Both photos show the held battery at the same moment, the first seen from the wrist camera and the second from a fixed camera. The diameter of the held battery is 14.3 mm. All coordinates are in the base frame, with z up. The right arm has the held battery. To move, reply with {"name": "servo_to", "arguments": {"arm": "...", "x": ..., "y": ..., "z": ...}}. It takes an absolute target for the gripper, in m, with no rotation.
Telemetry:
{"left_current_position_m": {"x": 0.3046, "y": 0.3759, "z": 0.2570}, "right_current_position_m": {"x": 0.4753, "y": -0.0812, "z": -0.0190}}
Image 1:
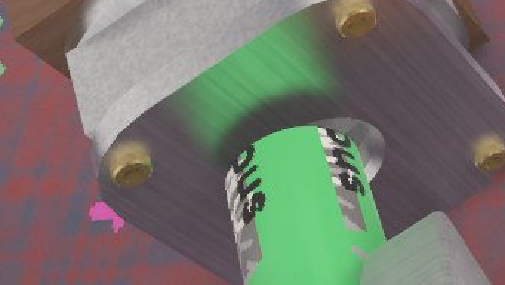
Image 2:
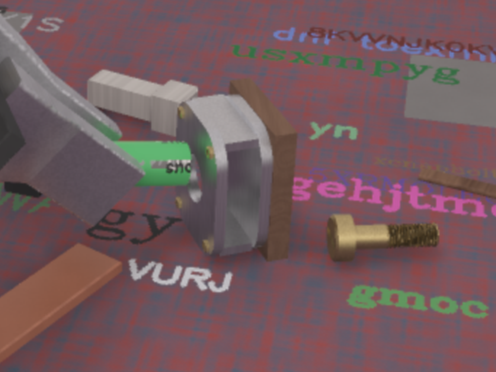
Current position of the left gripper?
{"x": 0.3046, "y": 0.3759, "z": 0.2570}

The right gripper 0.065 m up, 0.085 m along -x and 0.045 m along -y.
{"name": "servo_to", "arguments": {"arm": "right", "x": 0.3903, "y": -0.1262, "z": 0.0460}}
